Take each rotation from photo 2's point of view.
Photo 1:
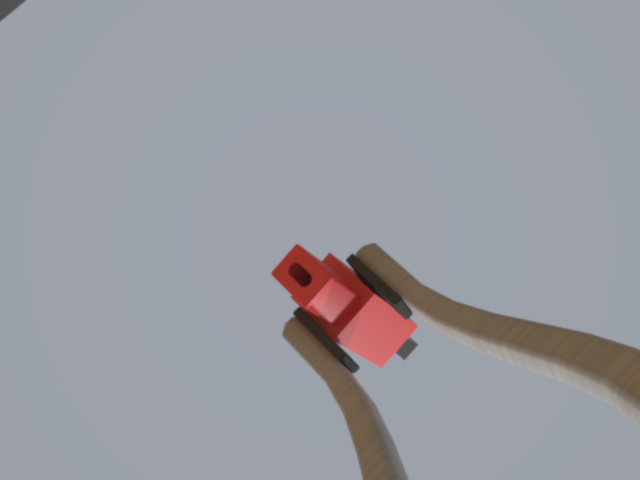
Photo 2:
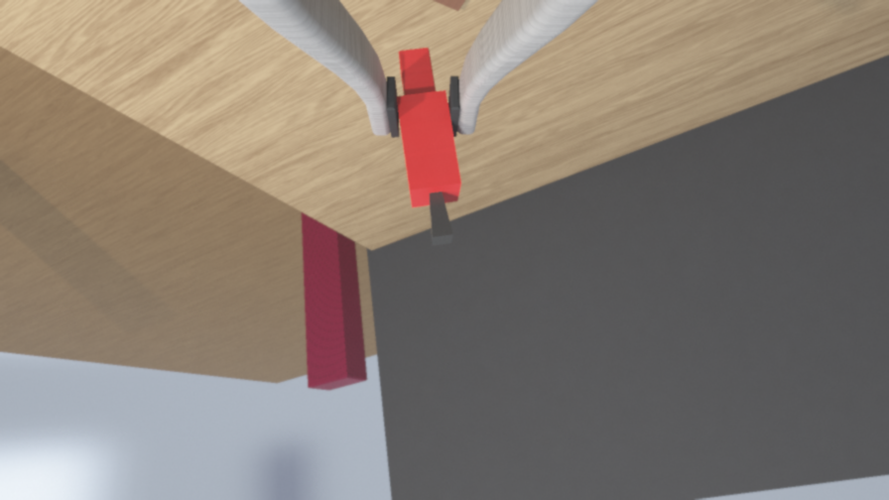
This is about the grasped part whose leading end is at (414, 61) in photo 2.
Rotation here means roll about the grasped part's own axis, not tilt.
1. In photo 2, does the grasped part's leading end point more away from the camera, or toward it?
away
